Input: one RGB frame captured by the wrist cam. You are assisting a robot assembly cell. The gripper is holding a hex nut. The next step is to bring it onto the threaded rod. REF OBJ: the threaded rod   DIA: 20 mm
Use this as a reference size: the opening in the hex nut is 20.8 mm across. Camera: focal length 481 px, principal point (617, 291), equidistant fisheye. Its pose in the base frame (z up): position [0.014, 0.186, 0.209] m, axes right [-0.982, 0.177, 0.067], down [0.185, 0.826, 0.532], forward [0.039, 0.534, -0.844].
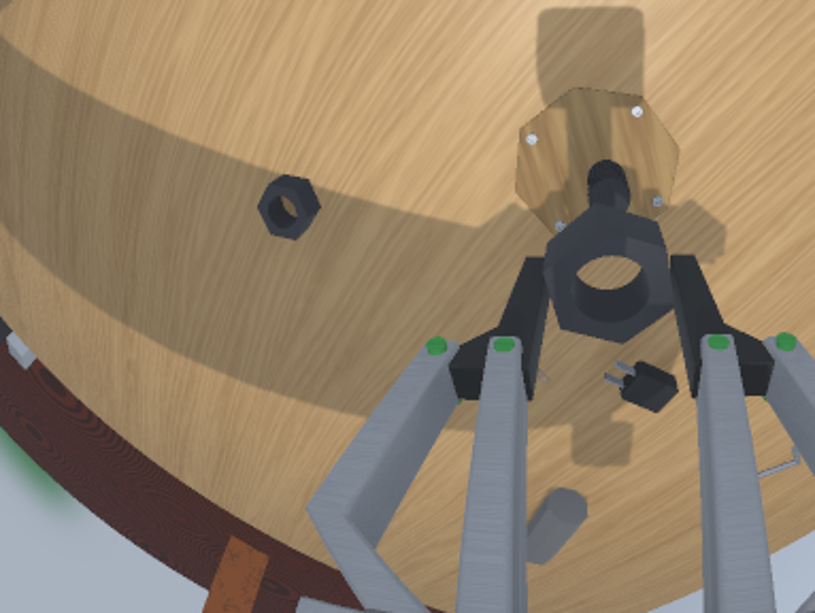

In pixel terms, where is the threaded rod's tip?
(609, 199)
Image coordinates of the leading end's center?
(607, 259)
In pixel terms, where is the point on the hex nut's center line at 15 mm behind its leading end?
(610, 286)
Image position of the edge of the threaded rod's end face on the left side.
(590, 202)
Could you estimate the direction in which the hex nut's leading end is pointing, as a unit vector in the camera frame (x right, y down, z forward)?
[-0.07, -0.54, 0.84]
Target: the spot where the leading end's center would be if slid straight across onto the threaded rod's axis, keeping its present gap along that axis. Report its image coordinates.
(624, 296)
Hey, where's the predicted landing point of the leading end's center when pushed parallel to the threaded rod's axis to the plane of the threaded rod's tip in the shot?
(598, 172)
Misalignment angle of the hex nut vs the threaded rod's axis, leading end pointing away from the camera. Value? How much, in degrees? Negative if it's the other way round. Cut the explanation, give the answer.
0
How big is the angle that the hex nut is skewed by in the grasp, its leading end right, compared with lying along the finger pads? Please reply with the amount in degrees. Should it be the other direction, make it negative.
-3
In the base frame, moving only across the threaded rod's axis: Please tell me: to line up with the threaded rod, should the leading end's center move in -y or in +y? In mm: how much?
+y, 14 mm
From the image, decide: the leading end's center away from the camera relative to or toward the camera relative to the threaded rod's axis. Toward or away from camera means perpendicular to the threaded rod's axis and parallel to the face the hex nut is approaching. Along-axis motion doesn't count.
toward
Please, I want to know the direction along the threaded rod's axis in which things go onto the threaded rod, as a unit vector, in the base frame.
[0.00, 0.00, -1.00]
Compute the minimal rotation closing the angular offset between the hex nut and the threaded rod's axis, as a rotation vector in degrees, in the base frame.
[0, 0, 0]
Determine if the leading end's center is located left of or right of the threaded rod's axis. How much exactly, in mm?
left, 3 mm
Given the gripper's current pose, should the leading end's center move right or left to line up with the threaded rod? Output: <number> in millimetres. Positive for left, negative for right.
-3
